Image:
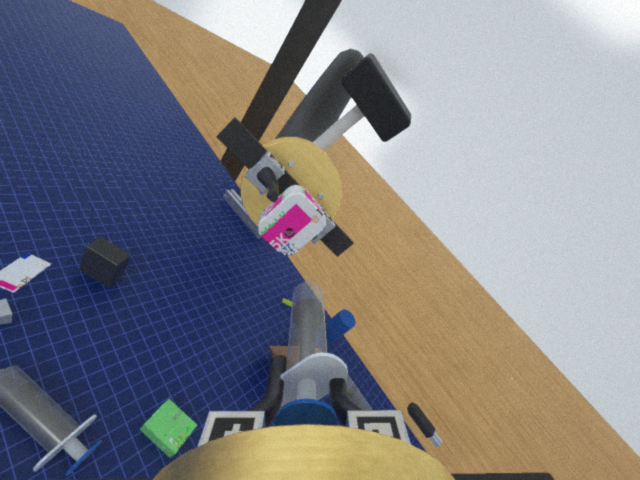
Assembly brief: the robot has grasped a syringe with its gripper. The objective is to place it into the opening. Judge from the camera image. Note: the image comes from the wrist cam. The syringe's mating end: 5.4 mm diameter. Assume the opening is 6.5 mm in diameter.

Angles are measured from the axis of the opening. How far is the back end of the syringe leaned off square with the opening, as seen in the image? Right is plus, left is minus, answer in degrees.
-4.1°
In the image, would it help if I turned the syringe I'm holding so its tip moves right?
No
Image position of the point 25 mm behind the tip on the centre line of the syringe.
(308,307)
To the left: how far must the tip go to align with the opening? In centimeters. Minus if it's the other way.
+0.9
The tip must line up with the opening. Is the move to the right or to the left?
Left
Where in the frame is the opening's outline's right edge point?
(294,232)
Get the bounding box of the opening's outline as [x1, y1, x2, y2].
[284, 227, 294, 237]
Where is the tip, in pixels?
(308,281)
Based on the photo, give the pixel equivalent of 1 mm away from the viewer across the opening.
1.5
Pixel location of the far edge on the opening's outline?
(289,237)
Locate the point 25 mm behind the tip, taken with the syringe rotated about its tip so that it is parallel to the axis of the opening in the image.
(311,307)
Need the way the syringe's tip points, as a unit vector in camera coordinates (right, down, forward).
[-0.03, -0.42, 0.91]
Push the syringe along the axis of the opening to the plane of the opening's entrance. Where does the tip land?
(307,276)
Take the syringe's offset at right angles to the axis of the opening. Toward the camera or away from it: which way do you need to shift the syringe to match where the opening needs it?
Toward
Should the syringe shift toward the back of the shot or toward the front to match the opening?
Toward the front
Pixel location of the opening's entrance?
(289,232)
